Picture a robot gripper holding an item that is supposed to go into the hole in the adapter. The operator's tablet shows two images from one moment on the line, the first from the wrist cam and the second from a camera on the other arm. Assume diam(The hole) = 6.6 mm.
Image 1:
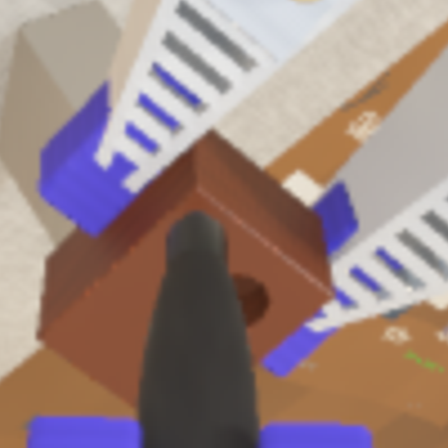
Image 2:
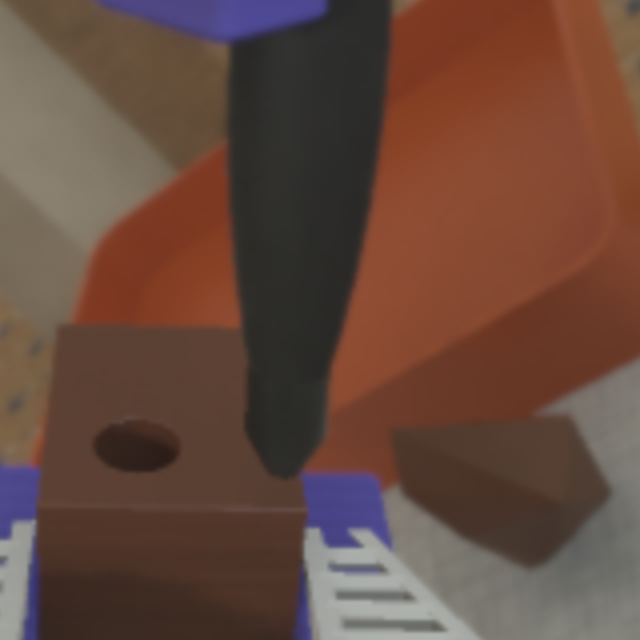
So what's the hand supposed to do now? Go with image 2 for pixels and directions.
Swing the item's rear end 3.0 deg to the near side, pivoting on its leading end. Move the item 10.8 mm left and 4.4 mm to the far side. Then push it straight in.
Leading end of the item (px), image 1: x=196, y=221
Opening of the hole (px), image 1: x=236, y=302
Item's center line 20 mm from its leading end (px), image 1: x=197, y=351
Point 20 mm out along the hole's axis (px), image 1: x=247, y=426
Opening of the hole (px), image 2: x=137, y=444
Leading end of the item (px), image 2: x=283, y=468
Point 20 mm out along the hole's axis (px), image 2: x=143, y=208
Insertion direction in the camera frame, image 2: [-0.02, 0.86, 0.51]
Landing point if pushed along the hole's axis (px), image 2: x=280, y=492
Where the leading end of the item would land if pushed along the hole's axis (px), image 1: x=196, y=210
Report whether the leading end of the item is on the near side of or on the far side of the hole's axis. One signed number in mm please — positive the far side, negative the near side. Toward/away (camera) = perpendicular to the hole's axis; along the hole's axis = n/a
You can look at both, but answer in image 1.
-11.1
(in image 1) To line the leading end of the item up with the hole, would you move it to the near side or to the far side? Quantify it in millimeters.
Far side, 11.1 mm
